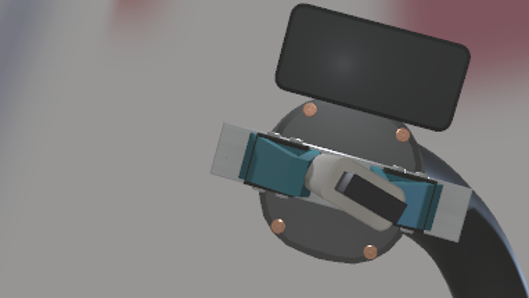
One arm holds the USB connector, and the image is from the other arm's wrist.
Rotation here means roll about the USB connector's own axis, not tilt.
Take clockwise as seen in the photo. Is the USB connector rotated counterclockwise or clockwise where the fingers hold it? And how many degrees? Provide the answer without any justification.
15° clockwise
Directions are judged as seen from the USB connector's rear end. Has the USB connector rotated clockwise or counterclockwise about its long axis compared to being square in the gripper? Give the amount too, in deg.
15° counterclockwise
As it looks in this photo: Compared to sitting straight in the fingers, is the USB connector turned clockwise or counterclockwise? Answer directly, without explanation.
clockwise
